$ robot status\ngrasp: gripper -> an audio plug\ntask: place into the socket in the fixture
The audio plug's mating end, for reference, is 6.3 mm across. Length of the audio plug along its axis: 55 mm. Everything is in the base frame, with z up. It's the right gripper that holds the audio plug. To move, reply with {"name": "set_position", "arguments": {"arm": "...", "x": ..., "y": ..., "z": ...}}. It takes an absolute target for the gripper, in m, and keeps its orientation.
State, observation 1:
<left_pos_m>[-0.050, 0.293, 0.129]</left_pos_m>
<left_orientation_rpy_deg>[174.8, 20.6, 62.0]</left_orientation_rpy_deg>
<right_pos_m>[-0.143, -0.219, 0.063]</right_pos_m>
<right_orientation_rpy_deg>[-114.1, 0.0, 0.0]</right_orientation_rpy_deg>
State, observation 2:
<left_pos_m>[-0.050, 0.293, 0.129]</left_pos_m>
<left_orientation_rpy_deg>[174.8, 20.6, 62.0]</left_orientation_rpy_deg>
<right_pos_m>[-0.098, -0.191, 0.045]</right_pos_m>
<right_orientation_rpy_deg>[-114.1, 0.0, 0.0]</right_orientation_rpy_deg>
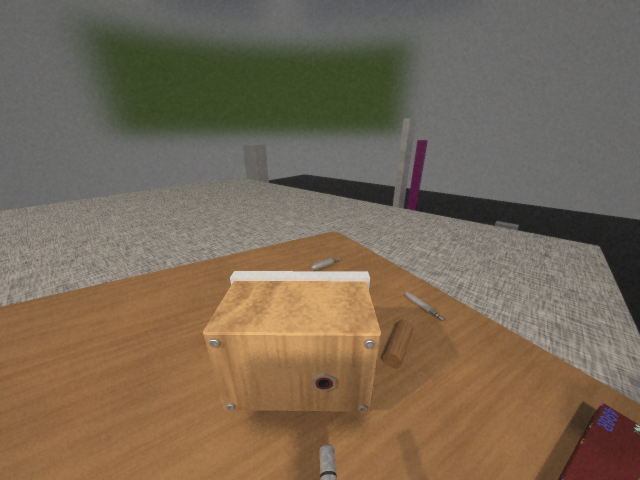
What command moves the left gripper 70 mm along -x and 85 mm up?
{"name": "set_position", "arguments": {"arm": "left", "x": -0.120, "y": 0.293, "z": 0.214}}
